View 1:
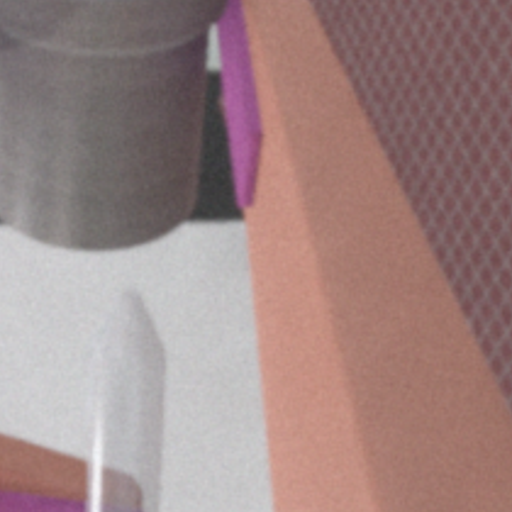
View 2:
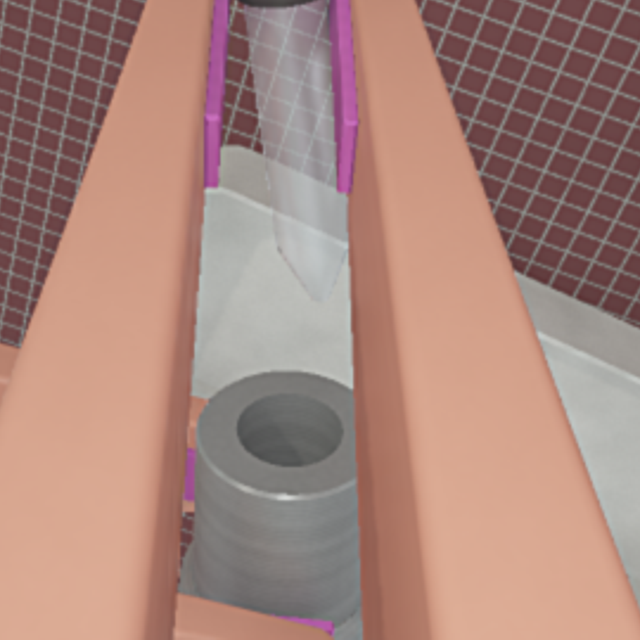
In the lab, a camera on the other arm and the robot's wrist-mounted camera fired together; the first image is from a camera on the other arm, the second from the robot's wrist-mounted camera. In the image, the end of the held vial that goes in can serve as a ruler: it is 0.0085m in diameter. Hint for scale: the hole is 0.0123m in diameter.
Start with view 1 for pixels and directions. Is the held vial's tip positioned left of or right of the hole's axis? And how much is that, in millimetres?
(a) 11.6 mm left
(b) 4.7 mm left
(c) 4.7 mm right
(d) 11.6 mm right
c
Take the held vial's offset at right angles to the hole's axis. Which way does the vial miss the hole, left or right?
right
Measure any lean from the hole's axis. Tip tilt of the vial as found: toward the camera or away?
As found, the tip is tilted 9° away from the camera.
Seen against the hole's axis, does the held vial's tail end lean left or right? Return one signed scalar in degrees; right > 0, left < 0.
1
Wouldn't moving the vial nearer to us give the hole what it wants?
Yes
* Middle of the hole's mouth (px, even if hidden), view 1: [91, 192]
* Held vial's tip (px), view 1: [130, 293]
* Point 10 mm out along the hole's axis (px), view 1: [88, 271]
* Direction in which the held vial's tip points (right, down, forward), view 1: [0.03, -0.94, -0.35]
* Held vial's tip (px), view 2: [320, 296]
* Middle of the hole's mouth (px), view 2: [289, 428]
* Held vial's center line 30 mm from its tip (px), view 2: [292, 56]
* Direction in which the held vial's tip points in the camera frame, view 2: [0.10, 0.90, 0.43]
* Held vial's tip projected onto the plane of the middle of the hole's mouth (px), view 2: [313, 401]
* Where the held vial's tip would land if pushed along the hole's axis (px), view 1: [137, 179]
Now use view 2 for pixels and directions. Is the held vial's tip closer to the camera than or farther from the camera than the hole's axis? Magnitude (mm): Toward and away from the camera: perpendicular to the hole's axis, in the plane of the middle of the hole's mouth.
Farther, 4.9 mm
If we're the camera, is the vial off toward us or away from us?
away from us
